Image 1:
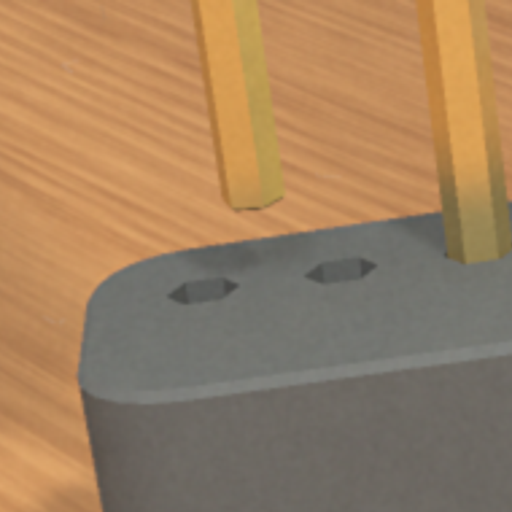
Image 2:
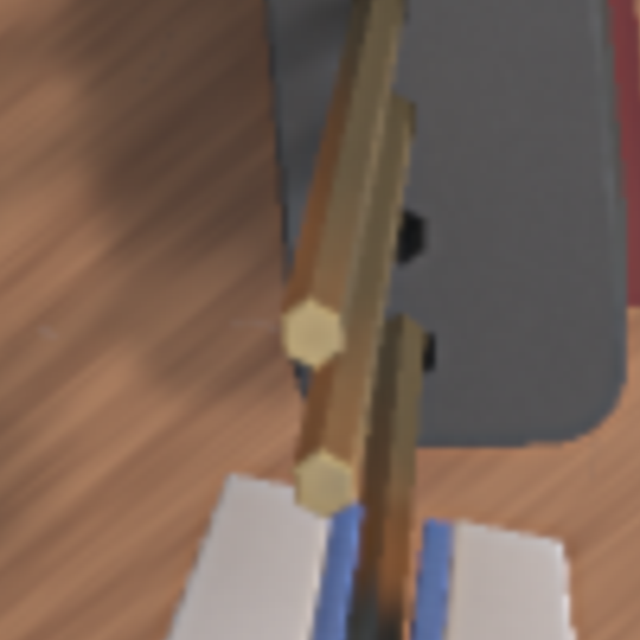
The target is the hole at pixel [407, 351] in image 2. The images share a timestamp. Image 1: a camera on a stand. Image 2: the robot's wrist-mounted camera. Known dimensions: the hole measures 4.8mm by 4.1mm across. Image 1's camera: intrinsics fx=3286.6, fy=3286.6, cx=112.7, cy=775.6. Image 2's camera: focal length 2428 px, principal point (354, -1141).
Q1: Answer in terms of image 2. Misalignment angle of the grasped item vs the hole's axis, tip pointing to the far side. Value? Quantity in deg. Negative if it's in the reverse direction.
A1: +0.4
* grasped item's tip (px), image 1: (254, 201)
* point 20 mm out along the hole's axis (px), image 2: (384, 521)
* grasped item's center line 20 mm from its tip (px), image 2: (384, 511)
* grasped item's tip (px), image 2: (400, 337)
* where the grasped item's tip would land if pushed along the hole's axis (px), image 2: (406, 297)
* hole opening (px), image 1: (203, 290)
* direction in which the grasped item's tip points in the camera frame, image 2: [0.07, 0.03, 1.00]
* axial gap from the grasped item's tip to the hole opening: 5.4 mm
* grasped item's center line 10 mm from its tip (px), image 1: (230, 45)
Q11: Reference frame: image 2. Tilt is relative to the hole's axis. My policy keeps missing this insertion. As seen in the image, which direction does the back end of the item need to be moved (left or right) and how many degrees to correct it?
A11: Left, 1.8 degrees
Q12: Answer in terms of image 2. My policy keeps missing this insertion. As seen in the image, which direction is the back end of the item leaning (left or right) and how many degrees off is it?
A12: Right, 1.8 degrees
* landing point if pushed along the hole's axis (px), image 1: (266, 282)
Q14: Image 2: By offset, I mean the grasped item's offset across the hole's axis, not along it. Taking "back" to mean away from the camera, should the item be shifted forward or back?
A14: back
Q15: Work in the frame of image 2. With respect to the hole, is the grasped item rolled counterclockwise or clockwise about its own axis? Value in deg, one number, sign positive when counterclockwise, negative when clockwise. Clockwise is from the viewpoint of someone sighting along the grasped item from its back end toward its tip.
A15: -12.4
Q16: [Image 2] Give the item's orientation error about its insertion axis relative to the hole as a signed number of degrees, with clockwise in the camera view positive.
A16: 12.4°
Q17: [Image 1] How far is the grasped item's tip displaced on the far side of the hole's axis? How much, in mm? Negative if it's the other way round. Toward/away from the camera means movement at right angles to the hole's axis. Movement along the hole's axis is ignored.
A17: -0.4
